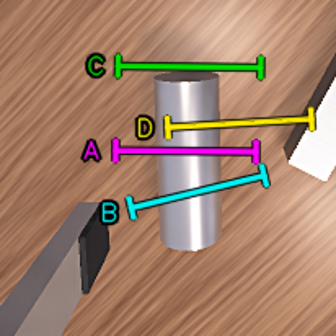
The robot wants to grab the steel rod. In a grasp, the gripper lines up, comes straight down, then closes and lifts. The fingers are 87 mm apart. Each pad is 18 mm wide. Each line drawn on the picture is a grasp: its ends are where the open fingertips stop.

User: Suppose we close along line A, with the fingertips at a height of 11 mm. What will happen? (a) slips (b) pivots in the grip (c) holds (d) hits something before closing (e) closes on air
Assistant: c
